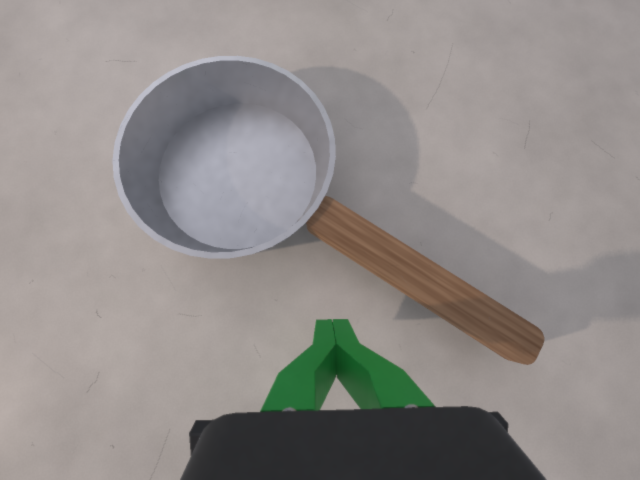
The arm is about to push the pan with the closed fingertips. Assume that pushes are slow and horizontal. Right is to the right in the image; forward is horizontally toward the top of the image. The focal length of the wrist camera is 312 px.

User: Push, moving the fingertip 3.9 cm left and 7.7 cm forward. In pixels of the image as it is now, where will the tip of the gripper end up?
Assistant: [264, 197]

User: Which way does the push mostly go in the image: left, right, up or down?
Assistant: up

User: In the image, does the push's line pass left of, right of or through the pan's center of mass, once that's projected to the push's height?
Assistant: Through it

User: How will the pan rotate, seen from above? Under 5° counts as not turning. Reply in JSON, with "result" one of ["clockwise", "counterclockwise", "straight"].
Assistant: {"result": "straight"}
